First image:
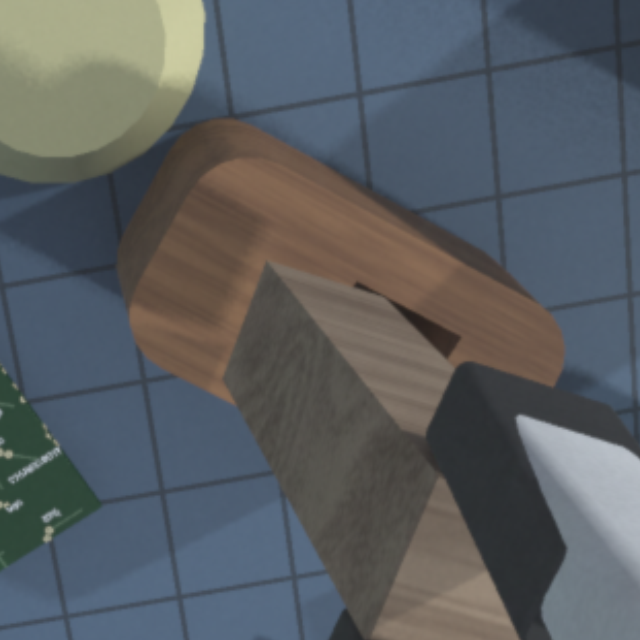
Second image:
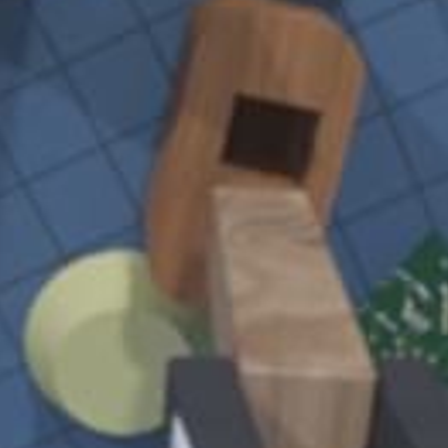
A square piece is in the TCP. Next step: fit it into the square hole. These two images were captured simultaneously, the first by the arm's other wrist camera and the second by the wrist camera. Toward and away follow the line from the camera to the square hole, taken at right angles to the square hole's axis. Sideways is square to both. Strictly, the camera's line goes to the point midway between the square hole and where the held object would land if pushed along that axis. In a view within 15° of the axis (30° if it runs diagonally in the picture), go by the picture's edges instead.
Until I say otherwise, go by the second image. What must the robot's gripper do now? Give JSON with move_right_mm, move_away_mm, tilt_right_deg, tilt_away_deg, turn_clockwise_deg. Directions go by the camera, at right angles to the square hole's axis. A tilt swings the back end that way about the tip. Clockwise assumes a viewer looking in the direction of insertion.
{"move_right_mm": 9.6, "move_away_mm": -13.4, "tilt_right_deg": 1, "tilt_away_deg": 2, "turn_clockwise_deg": 10}
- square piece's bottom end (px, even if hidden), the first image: (302, 337)
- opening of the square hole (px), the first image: (376, 362)
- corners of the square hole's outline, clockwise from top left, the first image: (356, 281), (462, 336), (395, 440), (291, 387)
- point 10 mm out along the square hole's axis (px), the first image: (389, 382)
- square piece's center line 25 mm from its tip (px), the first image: (339, 386)
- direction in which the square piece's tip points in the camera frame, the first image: [-0.07, -0.35, 0.93]
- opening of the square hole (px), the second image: (269, 145)
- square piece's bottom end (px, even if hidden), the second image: (256, 233)
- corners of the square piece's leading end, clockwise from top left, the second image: (215, 188), (303, 193), (295, 276), (210, 271)
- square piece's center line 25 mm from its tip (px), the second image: (265, 273)
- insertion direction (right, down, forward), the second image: [0.07, -0.44, 0.90]
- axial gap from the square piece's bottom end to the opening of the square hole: 12 mm
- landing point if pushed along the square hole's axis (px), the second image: (250, 215)
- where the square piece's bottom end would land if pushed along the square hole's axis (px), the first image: (290, 315)
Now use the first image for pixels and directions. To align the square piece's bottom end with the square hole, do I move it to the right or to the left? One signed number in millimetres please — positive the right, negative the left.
8
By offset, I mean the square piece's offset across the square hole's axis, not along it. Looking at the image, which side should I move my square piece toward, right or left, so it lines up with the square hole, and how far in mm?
Right, 8 mm
